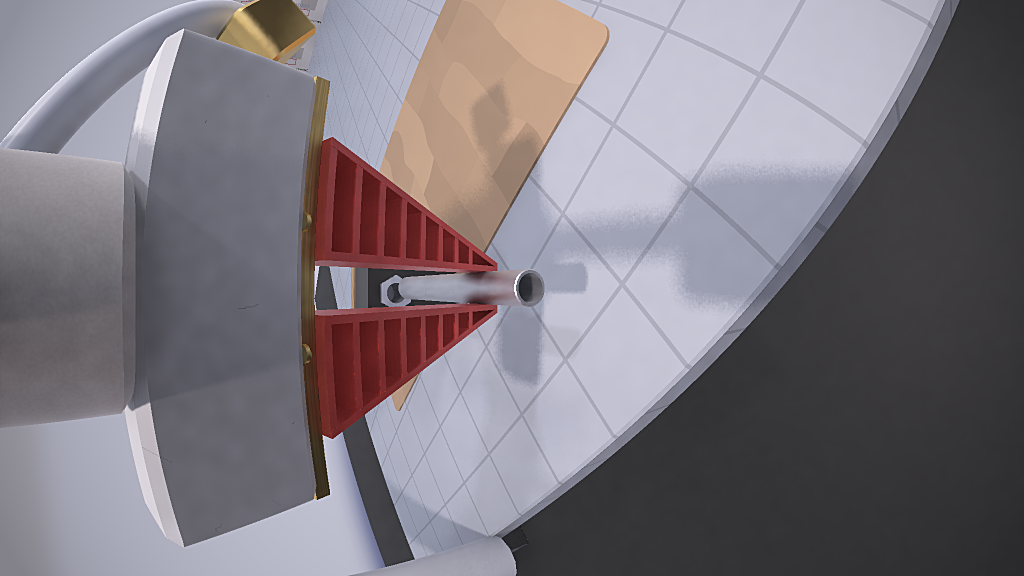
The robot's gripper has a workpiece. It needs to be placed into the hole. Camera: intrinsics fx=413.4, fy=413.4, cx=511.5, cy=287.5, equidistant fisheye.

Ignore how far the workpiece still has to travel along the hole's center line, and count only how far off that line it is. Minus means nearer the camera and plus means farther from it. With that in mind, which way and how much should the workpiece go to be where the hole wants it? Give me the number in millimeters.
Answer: +1.8 mm
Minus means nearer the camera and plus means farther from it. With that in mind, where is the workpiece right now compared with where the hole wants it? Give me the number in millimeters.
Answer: -1.8 mm
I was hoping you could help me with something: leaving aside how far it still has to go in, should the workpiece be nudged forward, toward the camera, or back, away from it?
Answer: back
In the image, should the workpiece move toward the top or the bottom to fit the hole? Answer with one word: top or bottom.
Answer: bottom
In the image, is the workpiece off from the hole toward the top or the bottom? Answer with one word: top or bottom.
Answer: top
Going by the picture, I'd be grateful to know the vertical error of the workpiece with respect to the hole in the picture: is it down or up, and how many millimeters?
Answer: Up, 3.2 mm
